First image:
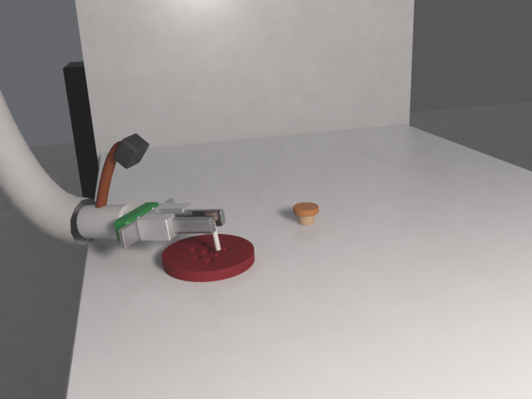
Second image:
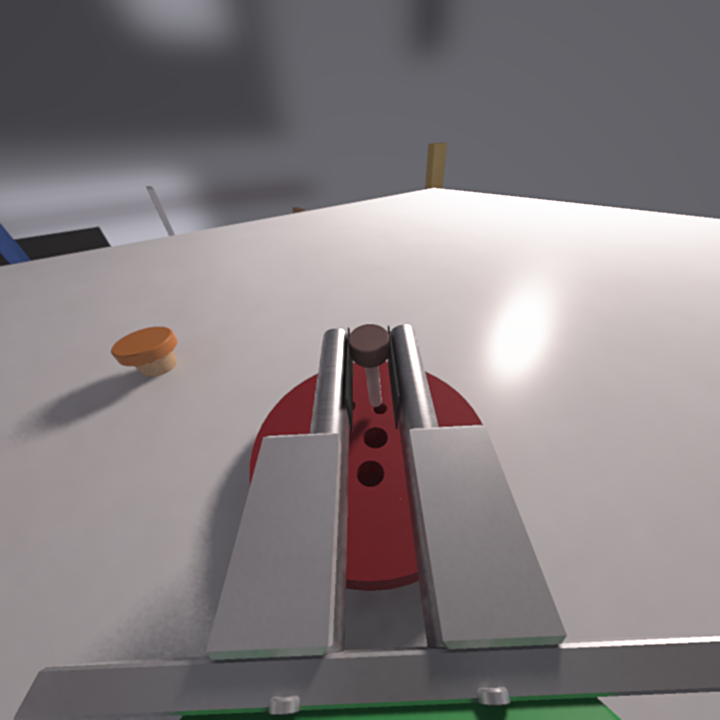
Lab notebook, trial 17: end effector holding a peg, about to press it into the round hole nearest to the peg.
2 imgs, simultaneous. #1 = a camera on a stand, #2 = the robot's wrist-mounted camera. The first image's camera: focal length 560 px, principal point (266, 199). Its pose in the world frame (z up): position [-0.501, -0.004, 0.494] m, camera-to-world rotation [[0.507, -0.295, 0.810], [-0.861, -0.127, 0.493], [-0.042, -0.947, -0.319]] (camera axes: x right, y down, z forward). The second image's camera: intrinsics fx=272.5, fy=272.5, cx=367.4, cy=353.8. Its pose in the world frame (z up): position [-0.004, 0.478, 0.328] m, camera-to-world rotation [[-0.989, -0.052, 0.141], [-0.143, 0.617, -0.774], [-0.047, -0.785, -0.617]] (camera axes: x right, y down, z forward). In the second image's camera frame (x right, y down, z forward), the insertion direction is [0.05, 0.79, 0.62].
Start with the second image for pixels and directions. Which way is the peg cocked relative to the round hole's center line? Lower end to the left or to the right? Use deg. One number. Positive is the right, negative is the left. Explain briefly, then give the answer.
Lower end at (375, 402)
30 mm back along its center line: (371, 366)
If it were straight, that would be at (373, 358)
The difference has a component of 2.2 px to the left
At about 2.15 px/mm, that's 2.2 / 2.15 = 1.0 mm
Its rear end leans asin(1.0 / 30) = 2° that way, so its lower end points to the right
Final answer: +2
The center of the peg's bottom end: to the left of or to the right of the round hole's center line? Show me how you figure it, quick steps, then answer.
Lower end at (375, 402), round hole at (379, 408)
Gap along the axis ≈ 5.3 mm
Pushed straight in, it lands at (375, 408)
Its miss has a component of 3.7 px to the left
Scale that way ≈ 1.82 px/mm
Offset = 3.7 / 1.82 = 2.0 mm
Final answer: left
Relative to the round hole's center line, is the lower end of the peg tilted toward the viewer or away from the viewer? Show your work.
If it were straight, the peg would be seen about 42° from end-on
It's seen about 33° from end-on
Its rear end leans 42 - 33 = 9° toward the viewer, so its lower end points away from the viewer
Final answer: away
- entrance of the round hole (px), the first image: (217, 254)
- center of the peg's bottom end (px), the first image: (218, 250)
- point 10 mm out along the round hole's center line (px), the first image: (217, 247)
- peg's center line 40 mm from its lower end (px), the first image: (211, 219)
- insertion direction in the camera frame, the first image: [0.04, 0.95, 0.32]
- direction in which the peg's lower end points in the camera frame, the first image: [0.18, 0.96, 0.22]
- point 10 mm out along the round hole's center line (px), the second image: (379, 396)
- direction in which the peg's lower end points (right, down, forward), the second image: [0.08, 0.67, 0.74]
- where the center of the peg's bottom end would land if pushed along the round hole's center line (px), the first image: (218, 254)
